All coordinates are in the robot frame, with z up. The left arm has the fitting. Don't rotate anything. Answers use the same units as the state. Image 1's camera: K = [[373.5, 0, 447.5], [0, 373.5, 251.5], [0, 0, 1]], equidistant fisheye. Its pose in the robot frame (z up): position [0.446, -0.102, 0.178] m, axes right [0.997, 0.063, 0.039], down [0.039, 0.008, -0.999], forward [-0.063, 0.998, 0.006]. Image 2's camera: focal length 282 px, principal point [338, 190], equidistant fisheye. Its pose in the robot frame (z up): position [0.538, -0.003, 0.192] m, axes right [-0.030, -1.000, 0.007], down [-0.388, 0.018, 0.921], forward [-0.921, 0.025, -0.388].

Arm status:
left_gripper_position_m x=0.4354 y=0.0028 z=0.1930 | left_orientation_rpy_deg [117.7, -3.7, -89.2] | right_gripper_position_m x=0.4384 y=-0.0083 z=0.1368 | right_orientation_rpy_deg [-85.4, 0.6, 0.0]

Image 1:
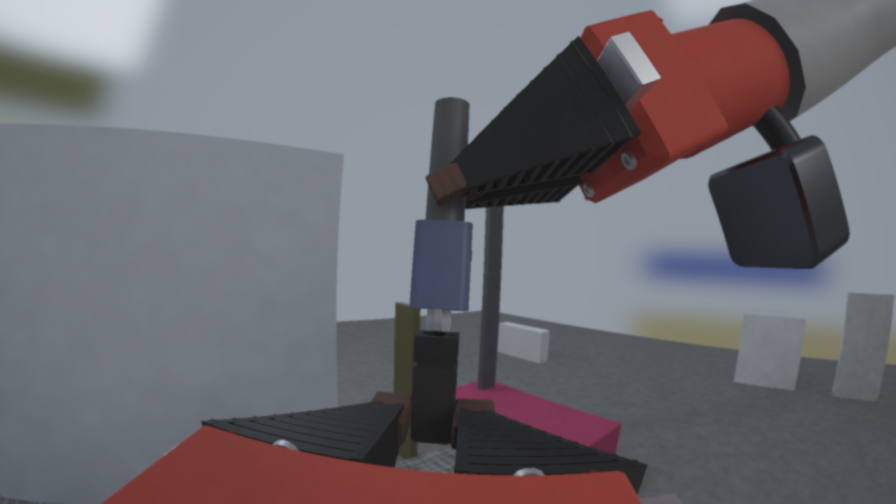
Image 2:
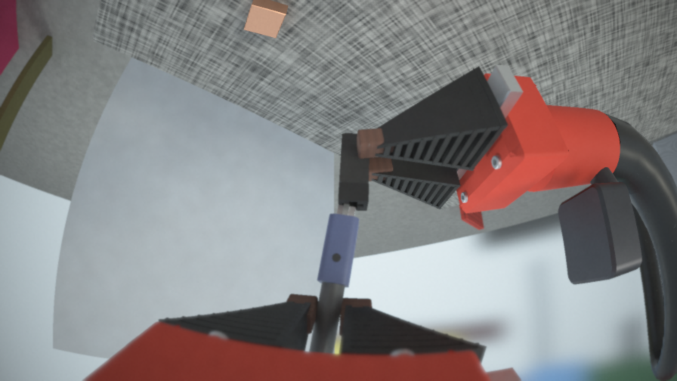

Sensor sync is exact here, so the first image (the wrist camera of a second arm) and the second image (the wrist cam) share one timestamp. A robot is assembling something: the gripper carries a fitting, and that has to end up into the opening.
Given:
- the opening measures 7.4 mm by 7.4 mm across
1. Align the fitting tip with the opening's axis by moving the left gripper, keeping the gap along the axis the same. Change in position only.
x=0.0003 y=-0.0022 z=0.0001
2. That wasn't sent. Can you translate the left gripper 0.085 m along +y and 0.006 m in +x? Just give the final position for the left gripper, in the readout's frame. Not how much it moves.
x=0.4414 y=0.0878 z=0.1930
